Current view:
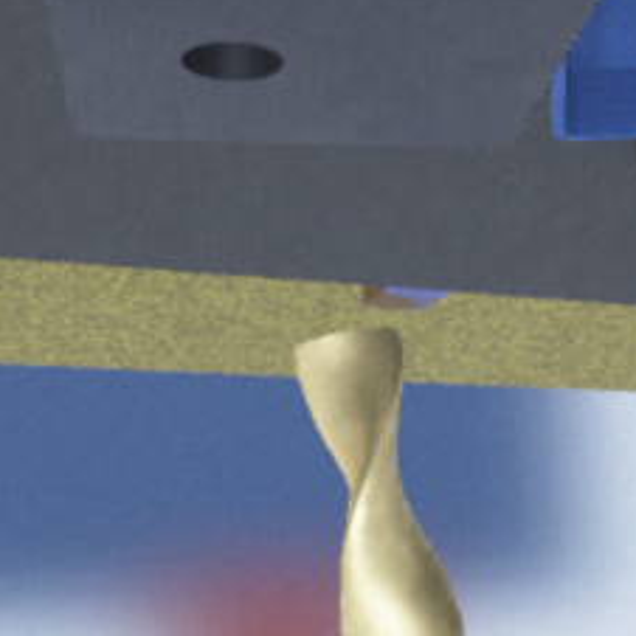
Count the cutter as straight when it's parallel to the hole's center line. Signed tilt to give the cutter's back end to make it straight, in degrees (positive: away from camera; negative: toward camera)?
+11.1°
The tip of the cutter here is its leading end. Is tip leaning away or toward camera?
away
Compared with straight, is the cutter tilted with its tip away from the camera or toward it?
It's tilted with its tip away from the camera.
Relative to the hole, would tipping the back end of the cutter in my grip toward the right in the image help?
No
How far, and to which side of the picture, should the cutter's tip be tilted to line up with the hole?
10.7° to the right
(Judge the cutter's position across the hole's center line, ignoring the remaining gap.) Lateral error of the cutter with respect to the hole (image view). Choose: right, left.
Right
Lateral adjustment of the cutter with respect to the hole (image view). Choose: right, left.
Left
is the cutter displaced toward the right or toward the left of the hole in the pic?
toward the right
